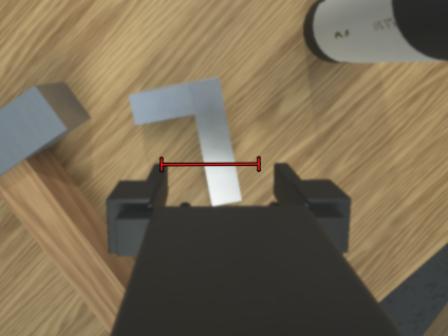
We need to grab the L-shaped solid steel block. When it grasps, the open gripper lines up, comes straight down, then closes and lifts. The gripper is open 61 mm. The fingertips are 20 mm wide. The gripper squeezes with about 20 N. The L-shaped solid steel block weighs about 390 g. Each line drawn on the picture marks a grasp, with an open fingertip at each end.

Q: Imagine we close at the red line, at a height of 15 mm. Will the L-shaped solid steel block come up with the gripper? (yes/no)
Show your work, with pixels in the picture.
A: Open fingertips: [161, 164] and [258, 164]
Way in: clear.
The fingers overlap it by 12 mm from their tips.
Width at the pads: 18 mm
Once gripped, the pads press on it head-on.
Weight: about 390 g
Center of mass: [199, 125], 28 mm horizontally from the middle of where it's gripped
The pads can hold that.
Answer: yes
